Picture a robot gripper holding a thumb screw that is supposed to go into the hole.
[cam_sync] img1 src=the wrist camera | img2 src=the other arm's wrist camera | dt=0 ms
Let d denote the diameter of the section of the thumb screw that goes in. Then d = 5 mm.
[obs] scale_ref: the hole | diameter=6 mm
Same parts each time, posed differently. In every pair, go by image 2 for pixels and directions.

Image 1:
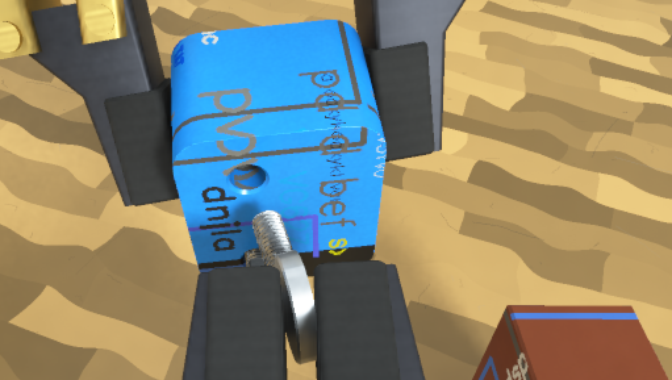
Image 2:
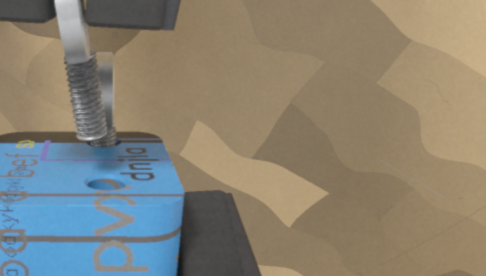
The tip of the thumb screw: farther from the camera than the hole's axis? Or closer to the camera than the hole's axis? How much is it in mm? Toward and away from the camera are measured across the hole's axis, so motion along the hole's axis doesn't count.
2.4 mm farther
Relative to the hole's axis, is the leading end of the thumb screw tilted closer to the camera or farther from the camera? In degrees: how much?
5 degrees farther
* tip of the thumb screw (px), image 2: x=92, y=134
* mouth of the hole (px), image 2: x=106, y=182

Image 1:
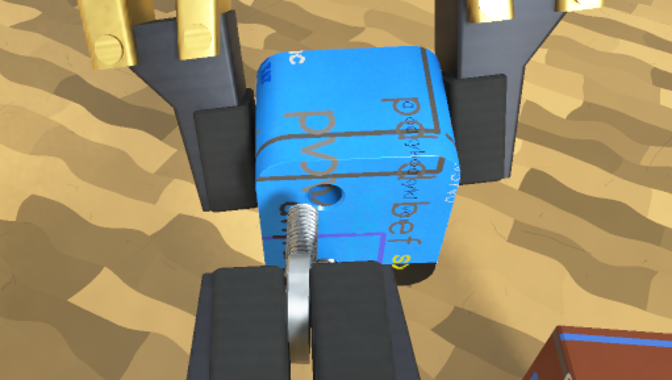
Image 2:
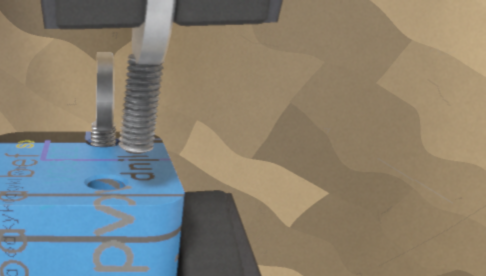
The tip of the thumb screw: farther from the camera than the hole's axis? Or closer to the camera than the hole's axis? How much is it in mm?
5.1 mm closer
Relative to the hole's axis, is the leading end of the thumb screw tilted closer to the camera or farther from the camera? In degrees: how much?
2 degrees farther
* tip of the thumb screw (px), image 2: x=135, y=146
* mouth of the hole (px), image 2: x=106, y=182

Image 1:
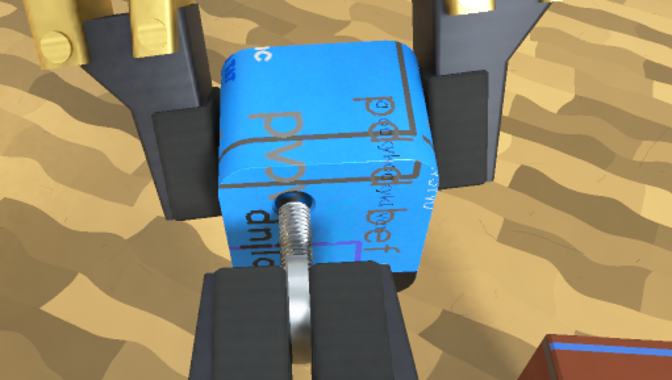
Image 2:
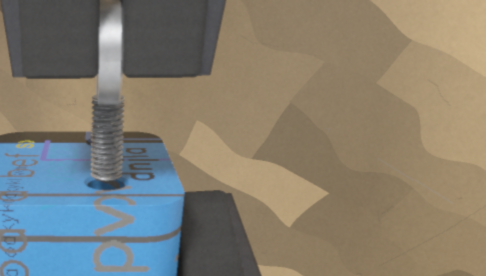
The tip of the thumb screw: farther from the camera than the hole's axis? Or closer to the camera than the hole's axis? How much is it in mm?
0.0 mm
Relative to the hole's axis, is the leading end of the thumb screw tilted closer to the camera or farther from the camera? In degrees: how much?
0 degrees
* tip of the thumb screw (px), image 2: x=106, y=175
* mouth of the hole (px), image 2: x=106, y=182

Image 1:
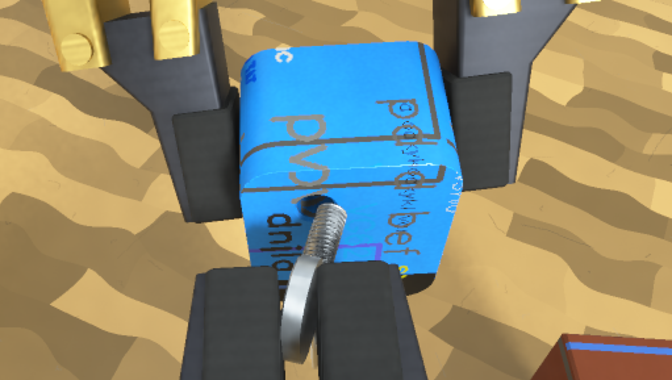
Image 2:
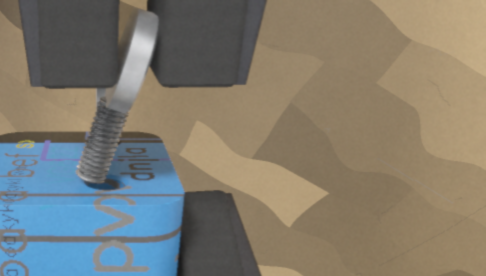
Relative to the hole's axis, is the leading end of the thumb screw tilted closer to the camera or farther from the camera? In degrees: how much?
0 degrees
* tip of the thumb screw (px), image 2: x=89, y=177
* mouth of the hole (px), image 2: x=106, y=182

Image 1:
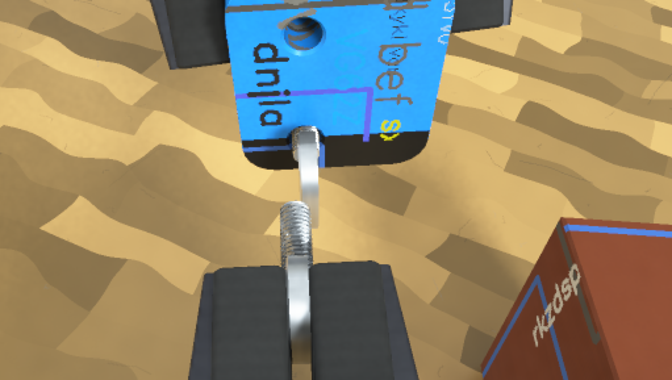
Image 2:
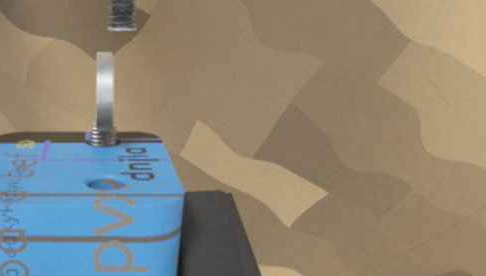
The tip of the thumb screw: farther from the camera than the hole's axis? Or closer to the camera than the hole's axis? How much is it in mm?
15.6 mm farther
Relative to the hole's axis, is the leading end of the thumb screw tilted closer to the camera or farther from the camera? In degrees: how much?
1 degree closer
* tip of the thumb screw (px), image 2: x=121, y=29
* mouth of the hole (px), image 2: x=106, y=182

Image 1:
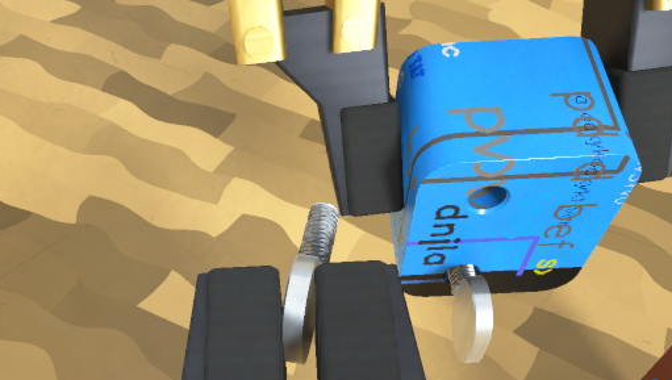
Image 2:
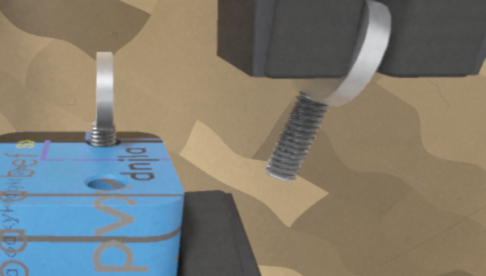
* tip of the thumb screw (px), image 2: x=278, y=175
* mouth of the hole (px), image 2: x=106, y=182
